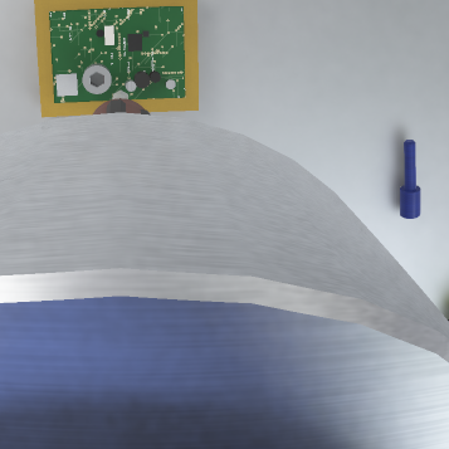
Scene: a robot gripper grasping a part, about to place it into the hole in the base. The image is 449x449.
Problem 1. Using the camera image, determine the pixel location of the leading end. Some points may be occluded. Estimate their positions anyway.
[120, 98]
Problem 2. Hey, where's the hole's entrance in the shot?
[96, 79]
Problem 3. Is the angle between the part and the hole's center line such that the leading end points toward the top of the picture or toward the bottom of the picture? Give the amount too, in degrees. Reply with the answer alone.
2 degrees up
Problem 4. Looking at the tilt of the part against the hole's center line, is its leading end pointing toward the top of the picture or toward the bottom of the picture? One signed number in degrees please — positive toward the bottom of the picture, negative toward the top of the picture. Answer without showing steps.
-2
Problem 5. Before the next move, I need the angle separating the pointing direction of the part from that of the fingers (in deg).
0
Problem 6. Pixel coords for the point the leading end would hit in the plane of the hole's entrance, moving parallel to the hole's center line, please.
[117, 83]
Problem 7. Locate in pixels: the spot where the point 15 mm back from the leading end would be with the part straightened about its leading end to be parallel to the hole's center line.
[121, 104]
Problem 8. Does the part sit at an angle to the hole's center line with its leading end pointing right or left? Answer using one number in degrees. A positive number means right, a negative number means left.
2
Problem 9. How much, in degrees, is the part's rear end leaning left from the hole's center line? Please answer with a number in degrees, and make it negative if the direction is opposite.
2
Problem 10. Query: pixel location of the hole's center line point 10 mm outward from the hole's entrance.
[96, 82]
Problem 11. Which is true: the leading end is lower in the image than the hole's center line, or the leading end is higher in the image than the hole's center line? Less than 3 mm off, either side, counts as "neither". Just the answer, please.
neither
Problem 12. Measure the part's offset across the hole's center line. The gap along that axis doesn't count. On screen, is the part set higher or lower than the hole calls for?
lower
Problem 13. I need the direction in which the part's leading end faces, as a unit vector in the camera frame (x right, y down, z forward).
[0.00, -0.35, 0.94]
